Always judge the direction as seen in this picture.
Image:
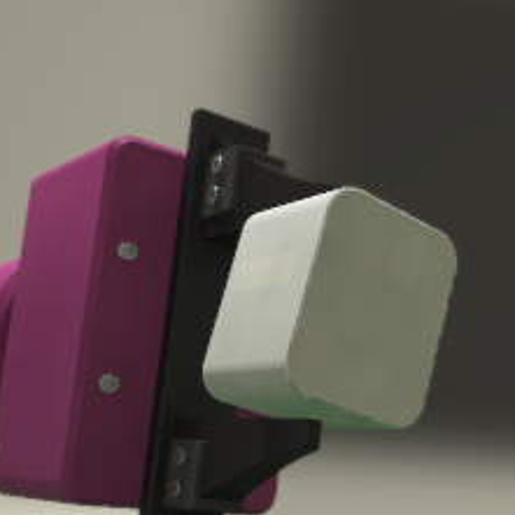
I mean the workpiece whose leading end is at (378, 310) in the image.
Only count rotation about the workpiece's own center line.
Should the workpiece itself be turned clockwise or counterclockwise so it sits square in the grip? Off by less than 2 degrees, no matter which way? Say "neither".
counterclockwise

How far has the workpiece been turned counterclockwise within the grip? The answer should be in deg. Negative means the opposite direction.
-9
